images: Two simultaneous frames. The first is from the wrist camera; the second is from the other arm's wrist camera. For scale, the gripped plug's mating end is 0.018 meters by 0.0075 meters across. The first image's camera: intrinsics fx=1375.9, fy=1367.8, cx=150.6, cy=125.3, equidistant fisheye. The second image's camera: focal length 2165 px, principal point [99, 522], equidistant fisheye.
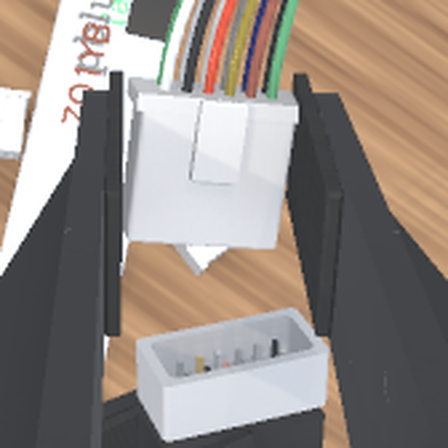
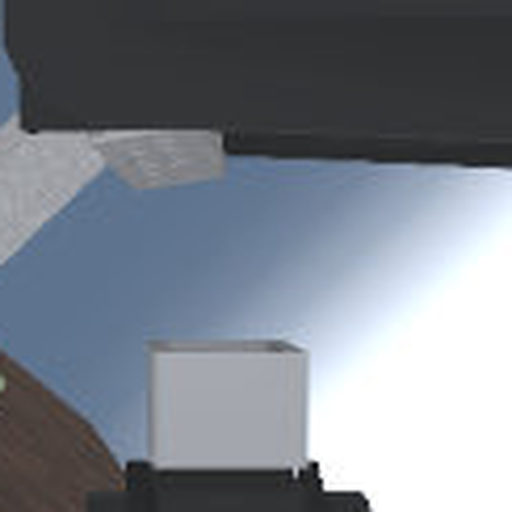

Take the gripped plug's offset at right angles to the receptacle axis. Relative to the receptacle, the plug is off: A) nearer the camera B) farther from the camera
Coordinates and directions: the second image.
A
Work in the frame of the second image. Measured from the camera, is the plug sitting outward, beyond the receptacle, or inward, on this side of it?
Inward
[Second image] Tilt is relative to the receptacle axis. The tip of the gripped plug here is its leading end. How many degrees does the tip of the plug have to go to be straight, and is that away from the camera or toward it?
11°, away from the camera
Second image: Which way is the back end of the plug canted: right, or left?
It's canted left.
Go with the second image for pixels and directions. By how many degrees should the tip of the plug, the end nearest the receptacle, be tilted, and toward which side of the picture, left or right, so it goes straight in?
7° to the left
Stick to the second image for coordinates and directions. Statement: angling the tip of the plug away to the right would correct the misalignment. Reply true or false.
false
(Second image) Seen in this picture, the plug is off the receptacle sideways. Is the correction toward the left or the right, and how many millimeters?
Toward the right, 4.6 mm
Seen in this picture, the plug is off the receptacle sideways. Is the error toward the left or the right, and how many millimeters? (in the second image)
Toward the left, 4.6 mm
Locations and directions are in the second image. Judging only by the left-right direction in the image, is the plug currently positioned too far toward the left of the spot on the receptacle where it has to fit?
Yes
